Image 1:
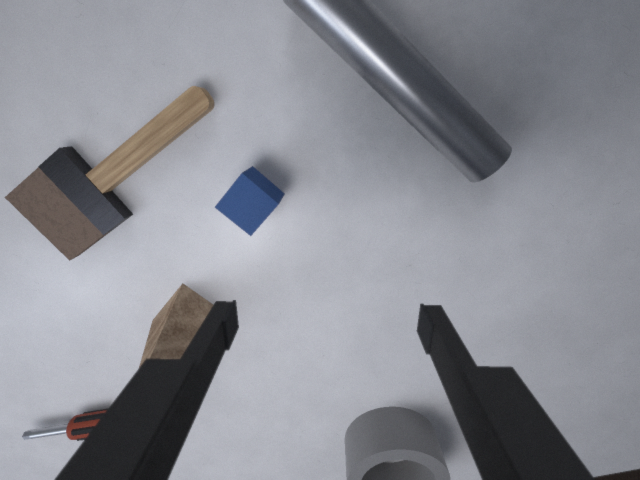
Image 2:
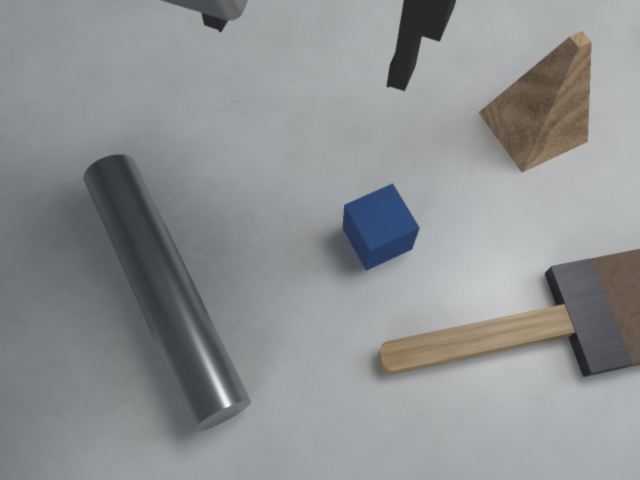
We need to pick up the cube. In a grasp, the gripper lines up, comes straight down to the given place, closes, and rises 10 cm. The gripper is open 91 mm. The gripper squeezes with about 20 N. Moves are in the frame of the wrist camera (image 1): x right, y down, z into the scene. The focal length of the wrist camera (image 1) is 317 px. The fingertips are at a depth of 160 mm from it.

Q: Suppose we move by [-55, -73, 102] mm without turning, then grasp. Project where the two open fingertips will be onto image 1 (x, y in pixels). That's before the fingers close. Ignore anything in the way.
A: [202, 196] and [312, 197]

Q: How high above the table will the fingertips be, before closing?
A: 4 mm

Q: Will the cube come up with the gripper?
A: Yes

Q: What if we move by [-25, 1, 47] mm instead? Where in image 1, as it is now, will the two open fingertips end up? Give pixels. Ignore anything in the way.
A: [217, 298] and [356, 301]

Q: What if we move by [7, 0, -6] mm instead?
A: [248, 316] and [436, 320]
